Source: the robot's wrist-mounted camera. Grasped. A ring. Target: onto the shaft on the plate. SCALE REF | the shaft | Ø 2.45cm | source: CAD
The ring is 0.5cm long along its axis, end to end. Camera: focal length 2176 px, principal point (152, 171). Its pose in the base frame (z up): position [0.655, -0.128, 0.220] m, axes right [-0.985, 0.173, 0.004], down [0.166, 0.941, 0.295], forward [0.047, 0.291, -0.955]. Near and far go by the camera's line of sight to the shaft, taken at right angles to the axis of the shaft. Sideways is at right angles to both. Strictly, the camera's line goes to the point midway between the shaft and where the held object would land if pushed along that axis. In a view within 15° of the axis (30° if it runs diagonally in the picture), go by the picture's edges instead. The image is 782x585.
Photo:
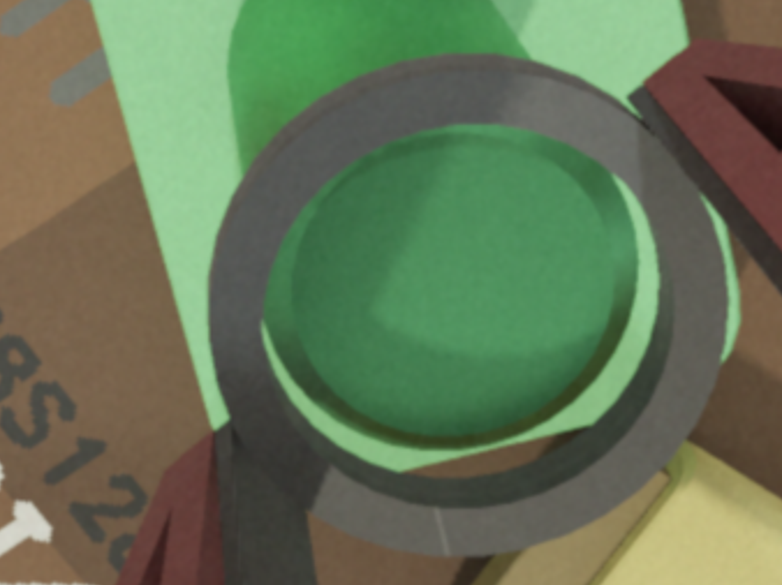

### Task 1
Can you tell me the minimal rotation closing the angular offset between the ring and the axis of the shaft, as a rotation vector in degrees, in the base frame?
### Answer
[0, 0, 0]
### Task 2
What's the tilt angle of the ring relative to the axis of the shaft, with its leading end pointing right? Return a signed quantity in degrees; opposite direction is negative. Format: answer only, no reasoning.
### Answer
0
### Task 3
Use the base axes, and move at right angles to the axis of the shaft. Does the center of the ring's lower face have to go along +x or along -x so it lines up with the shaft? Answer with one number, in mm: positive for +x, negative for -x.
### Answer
0.1
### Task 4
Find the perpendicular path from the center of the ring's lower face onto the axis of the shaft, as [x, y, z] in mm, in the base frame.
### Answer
[0.1, 0.0, 0.0]
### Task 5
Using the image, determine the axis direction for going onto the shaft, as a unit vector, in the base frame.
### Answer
[0.00, 0.00, -1.00]
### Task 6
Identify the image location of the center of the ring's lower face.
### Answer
(458, 295)
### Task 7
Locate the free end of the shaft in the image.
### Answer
(452, 287)
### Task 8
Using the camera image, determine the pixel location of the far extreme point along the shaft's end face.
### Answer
(506, 425)
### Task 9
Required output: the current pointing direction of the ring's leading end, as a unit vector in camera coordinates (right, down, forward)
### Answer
[0.00, -0.30, 0.96]
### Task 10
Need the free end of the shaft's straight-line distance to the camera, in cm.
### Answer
14.0 cm
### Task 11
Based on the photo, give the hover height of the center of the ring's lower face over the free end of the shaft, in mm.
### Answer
1.5
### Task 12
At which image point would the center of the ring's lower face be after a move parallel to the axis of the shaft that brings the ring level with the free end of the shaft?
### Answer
(455, 287)
